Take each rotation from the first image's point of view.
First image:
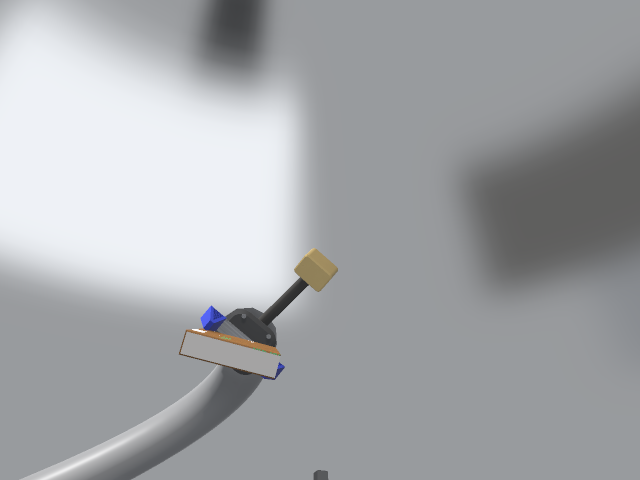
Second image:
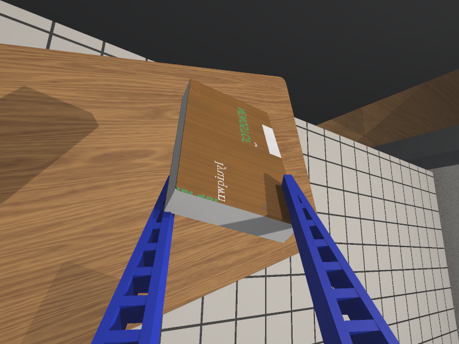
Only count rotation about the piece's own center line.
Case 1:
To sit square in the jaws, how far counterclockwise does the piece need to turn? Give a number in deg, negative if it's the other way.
-24.5
